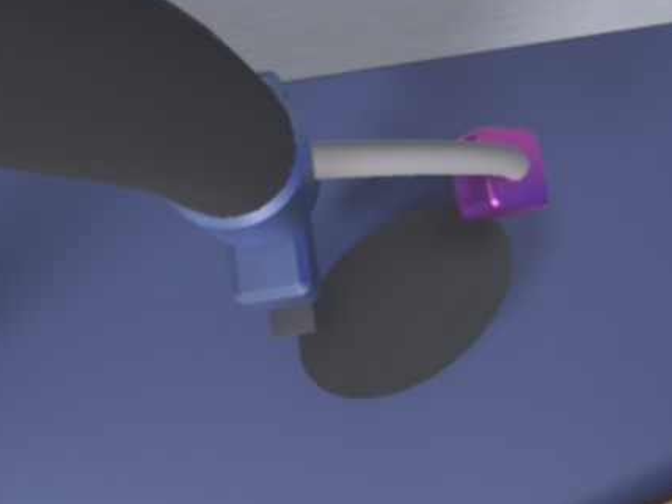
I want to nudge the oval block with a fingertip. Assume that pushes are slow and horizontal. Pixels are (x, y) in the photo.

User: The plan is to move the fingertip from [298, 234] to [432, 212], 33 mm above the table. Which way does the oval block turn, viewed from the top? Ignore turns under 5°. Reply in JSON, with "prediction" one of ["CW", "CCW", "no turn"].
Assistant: {"prediction": "CW"}
